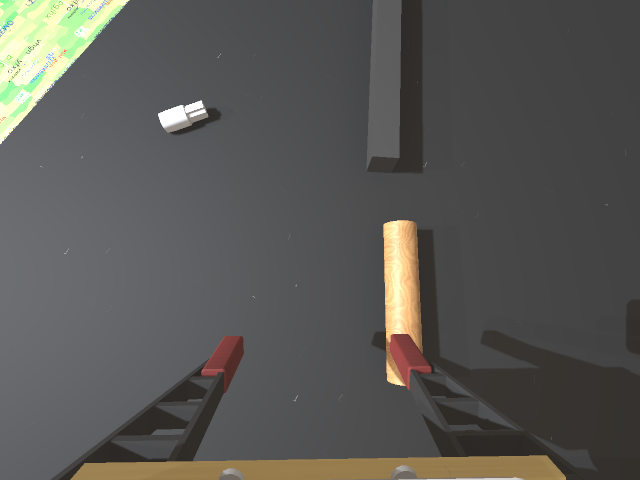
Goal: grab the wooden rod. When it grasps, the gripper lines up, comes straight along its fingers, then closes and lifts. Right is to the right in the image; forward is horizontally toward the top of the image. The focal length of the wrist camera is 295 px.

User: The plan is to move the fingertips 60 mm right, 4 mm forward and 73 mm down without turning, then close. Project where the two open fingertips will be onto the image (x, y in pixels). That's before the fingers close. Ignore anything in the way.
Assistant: (355, 324) and (450, 323)

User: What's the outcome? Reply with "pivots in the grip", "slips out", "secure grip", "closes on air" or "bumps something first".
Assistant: secure grip
